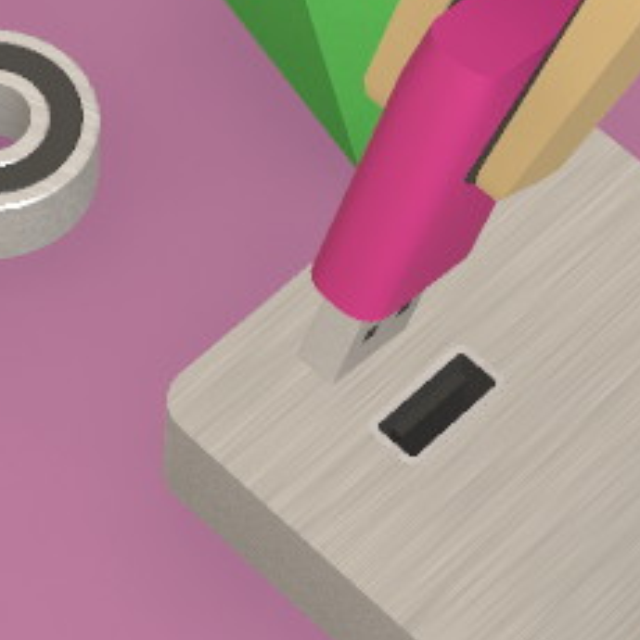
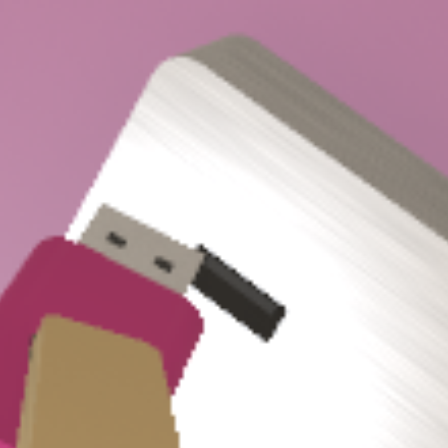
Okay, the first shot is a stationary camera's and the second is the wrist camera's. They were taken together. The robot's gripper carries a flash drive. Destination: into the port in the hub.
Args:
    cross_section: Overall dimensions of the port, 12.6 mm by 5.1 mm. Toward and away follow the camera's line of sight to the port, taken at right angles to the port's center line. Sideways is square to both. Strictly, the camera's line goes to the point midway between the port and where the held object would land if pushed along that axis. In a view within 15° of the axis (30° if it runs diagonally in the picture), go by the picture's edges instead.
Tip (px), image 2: (146, 243)
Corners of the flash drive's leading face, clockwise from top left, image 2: (102, 200), (206, 253), (189, 286), (86, 234)
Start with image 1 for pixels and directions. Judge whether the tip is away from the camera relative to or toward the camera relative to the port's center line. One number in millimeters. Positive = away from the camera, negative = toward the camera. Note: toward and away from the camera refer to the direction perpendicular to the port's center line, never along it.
-3.0
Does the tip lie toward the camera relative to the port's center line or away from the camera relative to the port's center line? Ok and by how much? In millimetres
3.0 mm toward
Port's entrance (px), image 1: (437, 404)
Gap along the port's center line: 13.5 mm
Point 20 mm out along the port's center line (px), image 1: (459, 298)
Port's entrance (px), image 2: (233, 293)
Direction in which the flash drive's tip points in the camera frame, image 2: [0.23, -0.45, 0.86]
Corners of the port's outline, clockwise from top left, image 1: (375, 426), (461, 351), (498, 382), (412, 459)
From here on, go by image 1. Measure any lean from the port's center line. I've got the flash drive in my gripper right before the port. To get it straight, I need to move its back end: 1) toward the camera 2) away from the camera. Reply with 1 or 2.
1
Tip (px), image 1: (351, 342)
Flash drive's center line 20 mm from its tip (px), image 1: (418, 205)
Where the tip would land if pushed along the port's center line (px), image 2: (203, 210)
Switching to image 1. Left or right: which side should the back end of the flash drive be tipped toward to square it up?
Left
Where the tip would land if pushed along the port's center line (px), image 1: (340, 412)
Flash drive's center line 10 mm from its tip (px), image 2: (120, 289)
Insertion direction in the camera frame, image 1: [-0.02, 0.54, 0.84]
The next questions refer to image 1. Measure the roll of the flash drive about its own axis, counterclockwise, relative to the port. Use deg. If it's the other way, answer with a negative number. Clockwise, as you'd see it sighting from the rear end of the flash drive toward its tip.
2.4
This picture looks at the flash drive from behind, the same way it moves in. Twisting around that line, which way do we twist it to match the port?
Clockwise.
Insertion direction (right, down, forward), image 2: [0.43, -0.27, 0.86]
